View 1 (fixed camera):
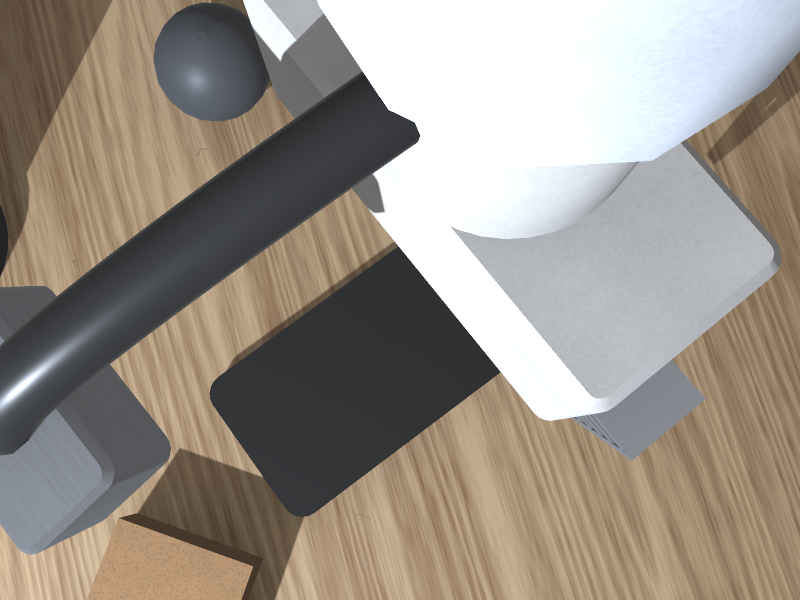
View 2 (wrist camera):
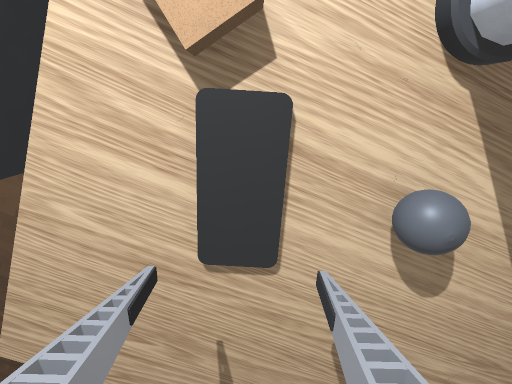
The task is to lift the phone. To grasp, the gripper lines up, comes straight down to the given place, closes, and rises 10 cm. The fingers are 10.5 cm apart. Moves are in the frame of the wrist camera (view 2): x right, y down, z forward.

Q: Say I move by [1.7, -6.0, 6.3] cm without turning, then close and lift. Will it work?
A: No.

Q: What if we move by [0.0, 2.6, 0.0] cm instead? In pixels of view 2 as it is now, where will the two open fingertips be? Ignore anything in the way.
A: [157, 312] and [316, 317]

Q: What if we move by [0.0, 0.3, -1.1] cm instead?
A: [150, 283] and [320, 288]

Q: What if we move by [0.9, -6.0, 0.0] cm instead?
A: [170, 182] and [329, 186]

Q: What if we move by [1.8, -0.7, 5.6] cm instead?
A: [202, 245] and [321, 249]

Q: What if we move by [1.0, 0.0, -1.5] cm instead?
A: [164, 281] and [339, 286]

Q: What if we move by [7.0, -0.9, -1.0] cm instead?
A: [264, 264] and [433, 269]

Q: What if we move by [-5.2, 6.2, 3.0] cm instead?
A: [104, 342] and [240, 345]

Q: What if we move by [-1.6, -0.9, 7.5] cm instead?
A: [170, 239] and [281, 242]
